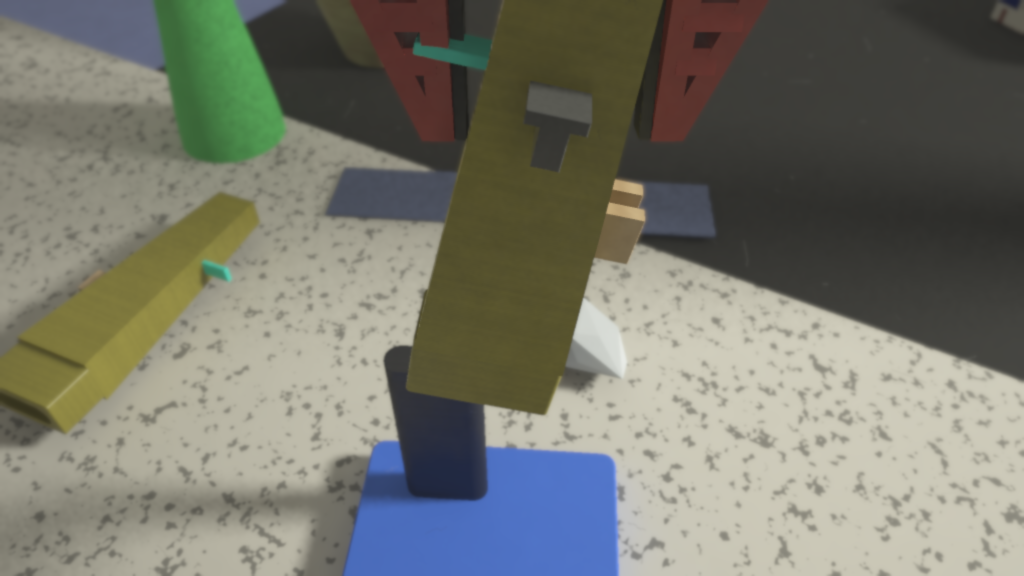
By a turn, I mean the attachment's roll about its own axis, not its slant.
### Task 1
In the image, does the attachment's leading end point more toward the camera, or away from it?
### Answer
away

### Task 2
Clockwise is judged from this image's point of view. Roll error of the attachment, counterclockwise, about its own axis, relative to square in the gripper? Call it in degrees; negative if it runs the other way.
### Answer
-5

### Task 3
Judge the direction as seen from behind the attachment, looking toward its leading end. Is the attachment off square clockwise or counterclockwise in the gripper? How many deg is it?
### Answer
5° clockwise

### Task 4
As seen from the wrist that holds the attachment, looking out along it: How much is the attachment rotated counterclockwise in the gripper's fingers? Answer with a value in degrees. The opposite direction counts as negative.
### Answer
-5
